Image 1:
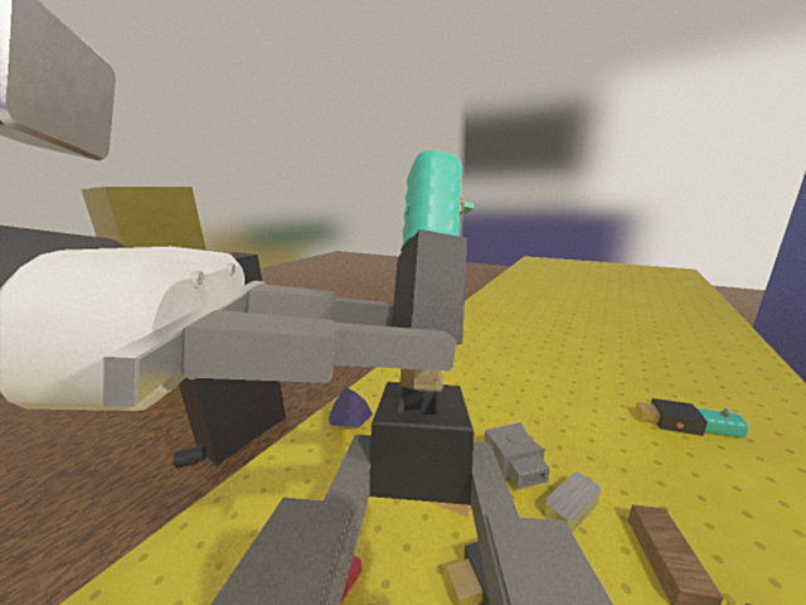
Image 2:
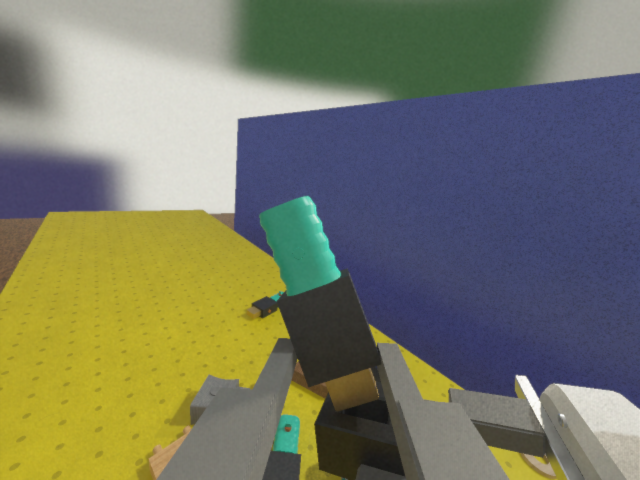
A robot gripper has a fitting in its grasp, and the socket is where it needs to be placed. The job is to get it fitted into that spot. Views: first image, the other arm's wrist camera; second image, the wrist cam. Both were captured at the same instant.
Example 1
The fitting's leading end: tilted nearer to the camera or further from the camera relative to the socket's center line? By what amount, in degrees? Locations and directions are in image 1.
nearer, 17°
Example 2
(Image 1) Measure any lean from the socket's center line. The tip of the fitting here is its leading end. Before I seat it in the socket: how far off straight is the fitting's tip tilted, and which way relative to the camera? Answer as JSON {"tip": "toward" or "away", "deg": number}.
{"tip": "toward", "deg": 17}
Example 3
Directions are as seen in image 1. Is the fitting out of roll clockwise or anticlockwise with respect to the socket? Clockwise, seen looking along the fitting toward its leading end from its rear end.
anticlockwise
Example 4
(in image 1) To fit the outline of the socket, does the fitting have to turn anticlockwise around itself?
no
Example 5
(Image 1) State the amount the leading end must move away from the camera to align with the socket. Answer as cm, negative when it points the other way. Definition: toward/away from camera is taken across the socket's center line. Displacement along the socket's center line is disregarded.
-0.33
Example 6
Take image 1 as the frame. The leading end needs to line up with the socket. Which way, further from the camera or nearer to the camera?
nearer
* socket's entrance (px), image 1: (419, 400)
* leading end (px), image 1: (419, 388)
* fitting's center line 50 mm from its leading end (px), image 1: (427, 270)
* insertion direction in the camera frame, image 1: [-0.03, 1.00, 0.07]
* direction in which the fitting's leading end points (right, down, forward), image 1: [-0.08, 0.97, -0.22]
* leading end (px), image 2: (357, 397)
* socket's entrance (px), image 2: (364, 405)
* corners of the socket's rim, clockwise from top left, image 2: (344, 390), (390, 400), (387, 422), (337, 410)
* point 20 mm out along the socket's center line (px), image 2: (361, 368)
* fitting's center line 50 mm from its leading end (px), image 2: (321, 303)
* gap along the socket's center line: 0.35 cm
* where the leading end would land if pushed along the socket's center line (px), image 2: (357, 404)
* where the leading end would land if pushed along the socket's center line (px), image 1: (419, 396)
